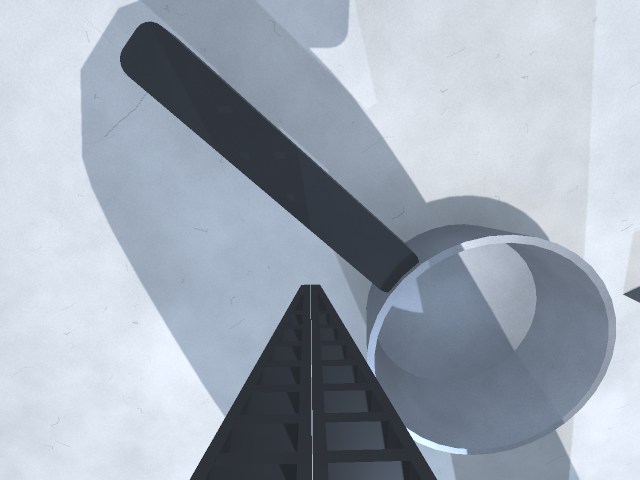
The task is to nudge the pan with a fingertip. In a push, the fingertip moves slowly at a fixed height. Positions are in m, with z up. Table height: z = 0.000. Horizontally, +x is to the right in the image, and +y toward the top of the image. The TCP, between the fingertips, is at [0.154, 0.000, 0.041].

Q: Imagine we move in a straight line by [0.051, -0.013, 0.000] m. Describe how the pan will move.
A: It slides along with almost no turn.

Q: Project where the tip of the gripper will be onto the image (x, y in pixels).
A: [421, 318]

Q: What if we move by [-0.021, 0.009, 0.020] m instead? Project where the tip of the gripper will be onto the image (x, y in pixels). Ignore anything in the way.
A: [256, 295]

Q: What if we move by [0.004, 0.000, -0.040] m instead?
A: [318, 262]

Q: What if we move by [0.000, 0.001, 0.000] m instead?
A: [310, 291]
